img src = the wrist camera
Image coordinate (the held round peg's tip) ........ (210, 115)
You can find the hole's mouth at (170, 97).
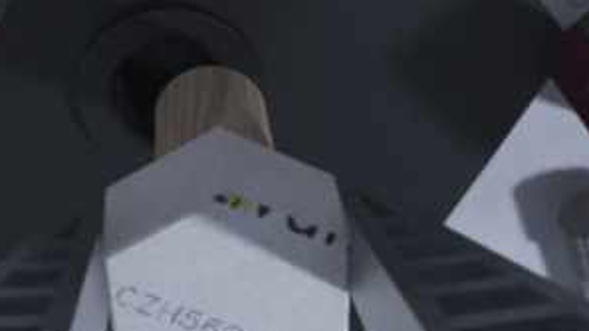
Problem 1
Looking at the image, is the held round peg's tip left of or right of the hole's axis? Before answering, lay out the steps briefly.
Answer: Leading end at (210, 115), hole at (170, 97)
Gap along the axis ≈ 7.3 mm
Pushed straight in, it lands at (208, 92)
Its miss has a component of 38.6 px right
Scale that way ≈ 6.32 px/mm
Offset = 38.6 / 6.32 = 6.1 mm
Final answer: right

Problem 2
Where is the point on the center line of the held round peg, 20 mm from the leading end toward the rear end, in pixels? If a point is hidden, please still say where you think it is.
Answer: (217, 188)

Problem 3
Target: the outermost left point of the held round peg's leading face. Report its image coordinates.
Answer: (155, 118)

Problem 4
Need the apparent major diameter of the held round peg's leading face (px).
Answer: 110

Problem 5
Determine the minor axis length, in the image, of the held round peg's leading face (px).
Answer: 95

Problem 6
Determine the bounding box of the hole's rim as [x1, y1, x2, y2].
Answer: [113, 46, 226, 145]

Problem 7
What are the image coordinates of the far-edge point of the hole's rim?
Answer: (173, 145)

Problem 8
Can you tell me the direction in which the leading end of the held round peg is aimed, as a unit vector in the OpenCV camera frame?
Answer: [-0.12, -0.39, 0.91]

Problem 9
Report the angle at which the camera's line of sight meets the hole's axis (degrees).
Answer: 29

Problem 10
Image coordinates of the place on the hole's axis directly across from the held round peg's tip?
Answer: (170, 120)
